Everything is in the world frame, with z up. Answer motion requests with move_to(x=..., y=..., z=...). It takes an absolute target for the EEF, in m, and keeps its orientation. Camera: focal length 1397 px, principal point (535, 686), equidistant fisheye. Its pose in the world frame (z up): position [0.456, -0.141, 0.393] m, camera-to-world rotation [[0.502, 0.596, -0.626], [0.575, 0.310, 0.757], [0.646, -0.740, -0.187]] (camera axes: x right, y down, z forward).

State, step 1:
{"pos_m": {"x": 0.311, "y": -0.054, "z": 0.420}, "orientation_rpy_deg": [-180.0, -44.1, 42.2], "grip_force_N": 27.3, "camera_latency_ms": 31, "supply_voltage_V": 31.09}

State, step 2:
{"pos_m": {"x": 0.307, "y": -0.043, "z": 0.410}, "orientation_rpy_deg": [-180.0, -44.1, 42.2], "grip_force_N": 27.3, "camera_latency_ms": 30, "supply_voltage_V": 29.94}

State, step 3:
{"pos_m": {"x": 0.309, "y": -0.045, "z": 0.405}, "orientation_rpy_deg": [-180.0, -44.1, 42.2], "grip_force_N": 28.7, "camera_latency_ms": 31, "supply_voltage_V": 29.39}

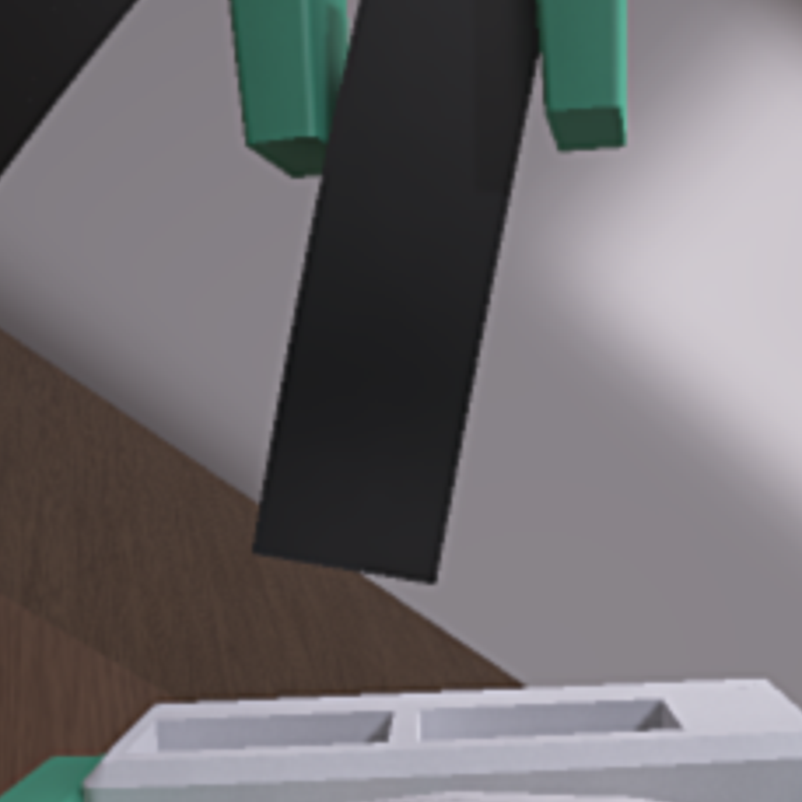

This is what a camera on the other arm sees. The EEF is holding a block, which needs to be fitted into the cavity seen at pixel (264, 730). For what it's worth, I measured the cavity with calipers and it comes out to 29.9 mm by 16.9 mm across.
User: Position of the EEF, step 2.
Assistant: {"x": 0.307, "y": -0.043, "z": 0.410}
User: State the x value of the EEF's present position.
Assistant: 0.309 m
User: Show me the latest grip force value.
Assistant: 28.7 N
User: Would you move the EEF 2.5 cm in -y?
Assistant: move_to(x=0.309, y=-0.070, z=0.405)
